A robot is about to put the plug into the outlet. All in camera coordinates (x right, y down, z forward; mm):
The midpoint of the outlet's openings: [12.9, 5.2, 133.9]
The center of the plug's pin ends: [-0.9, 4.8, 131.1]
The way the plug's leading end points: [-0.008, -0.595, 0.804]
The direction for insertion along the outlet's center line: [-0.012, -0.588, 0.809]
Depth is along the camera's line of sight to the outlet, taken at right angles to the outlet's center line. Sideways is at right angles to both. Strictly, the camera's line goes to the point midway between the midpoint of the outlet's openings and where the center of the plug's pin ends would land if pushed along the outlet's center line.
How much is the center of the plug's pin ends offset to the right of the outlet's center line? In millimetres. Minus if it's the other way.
-13.7
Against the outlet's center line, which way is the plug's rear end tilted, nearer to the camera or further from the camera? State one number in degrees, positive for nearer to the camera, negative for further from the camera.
-0.5
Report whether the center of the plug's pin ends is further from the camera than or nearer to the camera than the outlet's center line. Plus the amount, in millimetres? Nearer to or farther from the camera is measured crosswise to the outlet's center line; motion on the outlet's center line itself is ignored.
3.3 mm nearer
